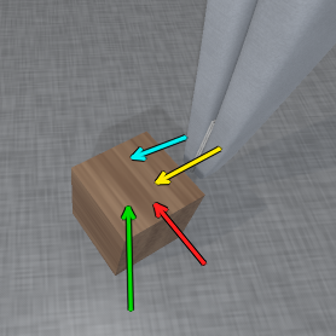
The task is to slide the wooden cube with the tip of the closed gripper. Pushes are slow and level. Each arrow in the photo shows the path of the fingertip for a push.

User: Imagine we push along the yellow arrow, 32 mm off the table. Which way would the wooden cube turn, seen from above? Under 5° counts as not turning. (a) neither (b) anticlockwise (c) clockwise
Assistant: a
